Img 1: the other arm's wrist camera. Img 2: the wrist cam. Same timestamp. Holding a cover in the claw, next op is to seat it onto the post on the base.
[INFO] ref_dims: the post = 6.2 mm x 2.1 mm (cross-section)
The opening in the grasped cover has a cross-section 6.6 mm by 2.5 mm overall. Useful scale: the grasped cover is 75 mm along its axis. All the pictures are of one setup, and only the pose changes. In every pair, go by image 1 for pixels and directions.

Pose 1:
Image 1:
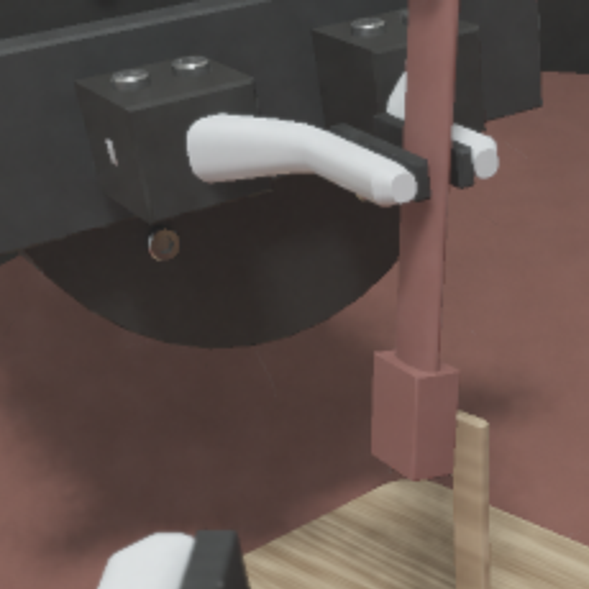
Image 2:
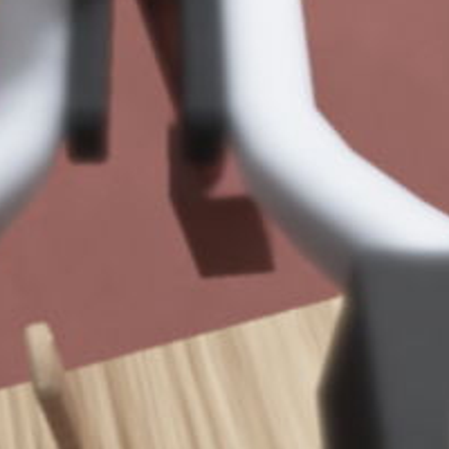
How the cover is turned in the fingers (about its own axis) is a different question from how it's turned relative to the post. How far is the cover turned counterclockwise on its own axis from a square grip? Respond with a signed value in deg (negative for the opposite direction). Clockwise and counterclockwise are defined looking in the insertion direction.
0
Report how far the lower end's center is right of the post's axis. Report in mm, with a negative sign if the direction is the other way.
-8.1
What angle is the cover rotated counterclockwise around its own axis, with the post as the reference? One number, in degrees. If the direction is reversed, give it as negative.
-14

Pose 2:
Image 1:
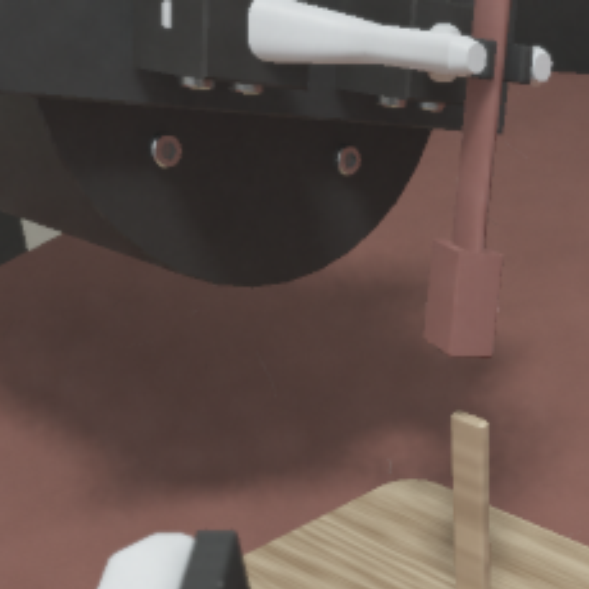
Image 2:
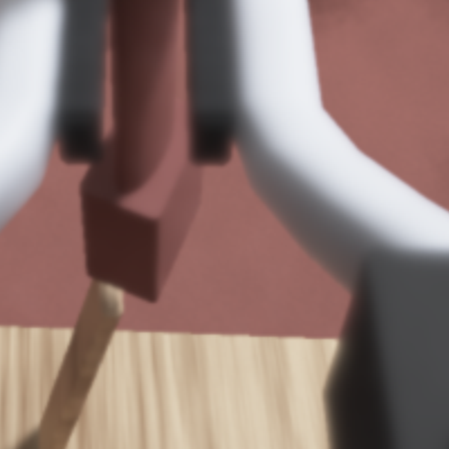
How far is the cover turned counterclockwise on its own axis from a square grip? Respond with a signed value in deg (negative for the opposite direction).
-23
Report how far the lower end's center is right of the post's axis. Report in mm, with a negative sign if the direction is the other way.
-1.5
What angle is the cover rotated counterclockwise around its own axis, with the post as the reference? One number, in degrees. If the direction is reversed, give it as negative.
-27

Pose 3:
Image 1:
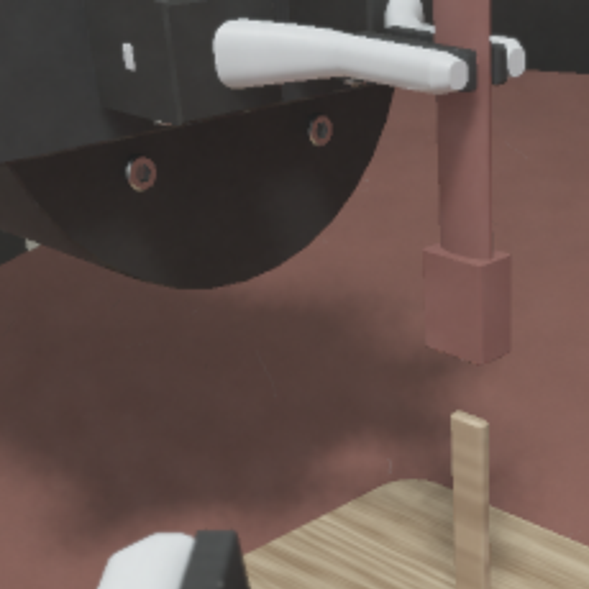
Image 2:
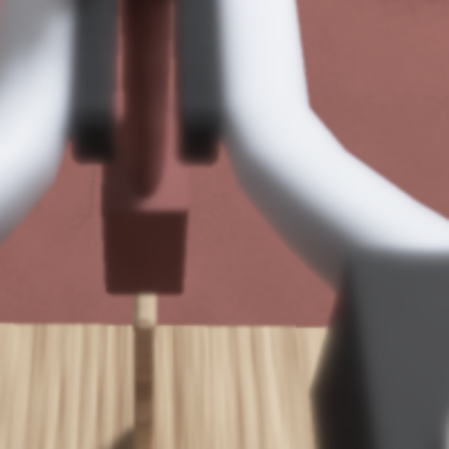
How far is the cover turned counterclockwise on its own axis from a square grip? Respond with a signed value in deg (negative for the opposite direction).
0
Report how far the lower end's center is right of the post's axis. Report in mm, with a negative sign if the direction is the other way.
0.0
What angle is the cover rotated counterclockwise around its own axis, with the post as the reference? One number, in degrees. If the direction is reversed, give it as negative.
0

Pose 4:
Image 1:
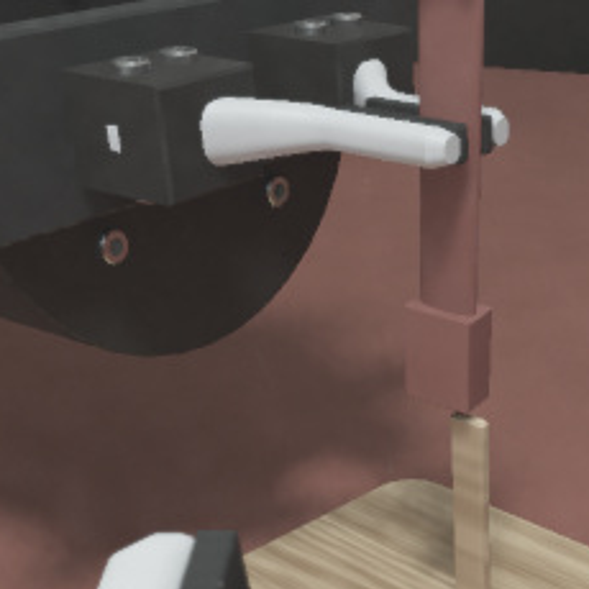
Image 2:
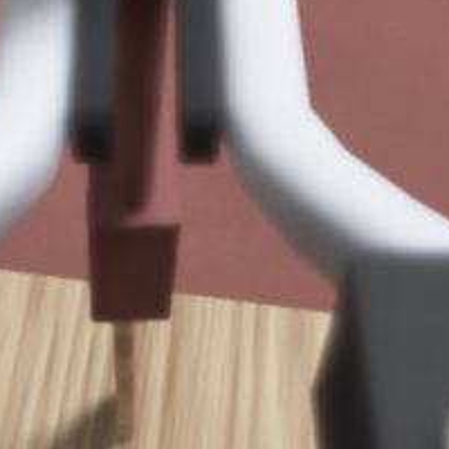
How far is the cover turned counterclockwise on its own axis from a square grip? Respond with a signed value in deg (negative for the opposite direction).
4
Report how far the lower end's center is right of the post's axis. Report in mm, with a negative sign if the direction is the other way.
-3.1
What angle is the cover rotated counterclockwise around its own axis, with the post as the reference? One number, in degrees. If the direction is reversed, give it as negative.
12

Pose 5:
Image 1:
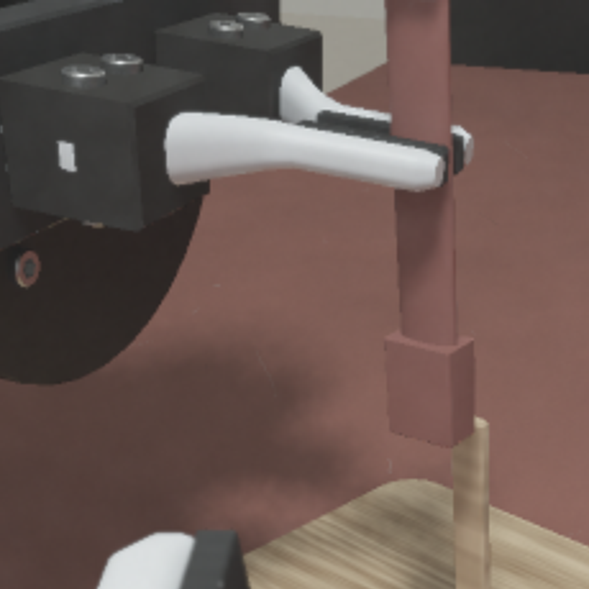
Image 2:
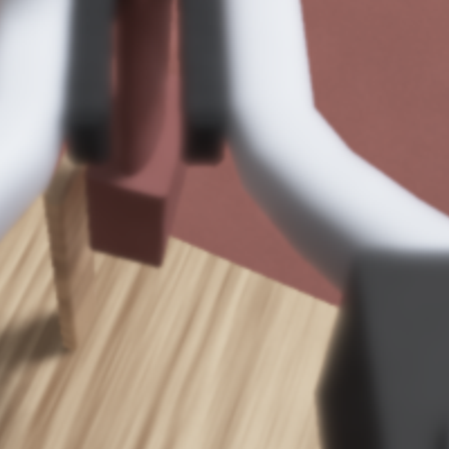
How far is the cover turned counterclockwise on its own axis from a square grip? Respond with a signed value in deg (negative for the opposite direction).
-14
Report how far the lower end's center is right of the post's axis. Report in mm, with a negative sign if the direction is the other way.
-5.3
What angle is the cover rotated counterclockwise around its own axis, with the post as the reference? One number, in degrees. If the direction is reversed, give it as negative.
9

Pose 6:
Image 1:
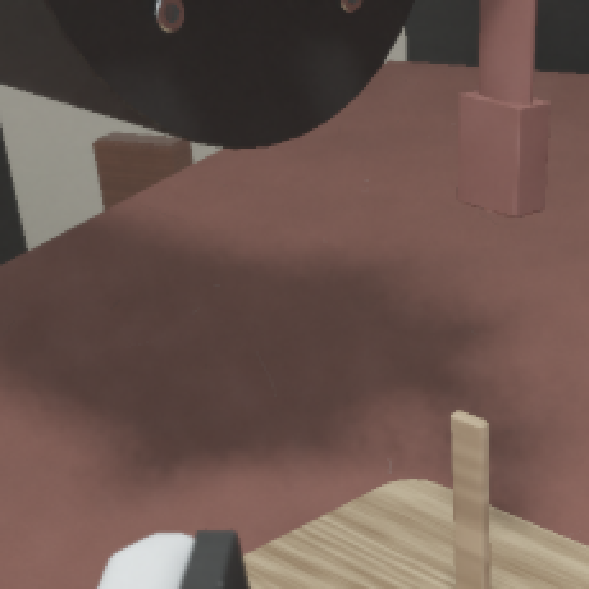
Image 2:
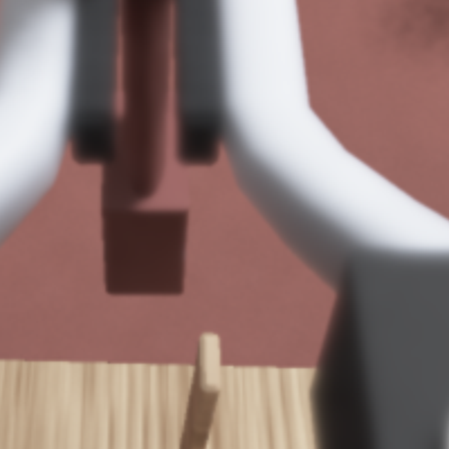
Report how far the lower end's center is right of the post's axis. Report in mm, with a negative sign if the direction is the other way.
4.8
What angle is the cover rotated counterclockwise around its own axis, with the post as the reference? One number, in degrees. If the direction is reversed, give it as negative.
0
